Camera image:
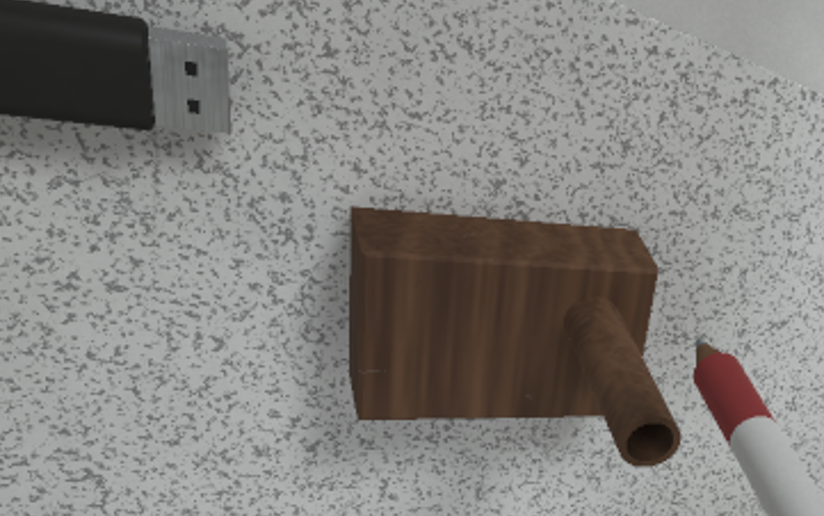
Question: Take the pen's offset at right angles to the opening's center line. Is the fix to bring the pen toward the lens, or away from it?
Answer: Away from the lens, 17.0 mm.

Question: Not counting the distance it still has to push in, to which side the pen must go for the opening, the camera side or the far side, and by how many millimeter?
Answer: To the far side, 17.0 mm.

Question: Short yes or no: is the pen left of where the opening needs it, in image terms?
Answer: No

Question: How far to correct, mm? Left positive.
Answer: 15.7 mm

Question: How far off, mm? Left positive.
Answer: -15.7 mm
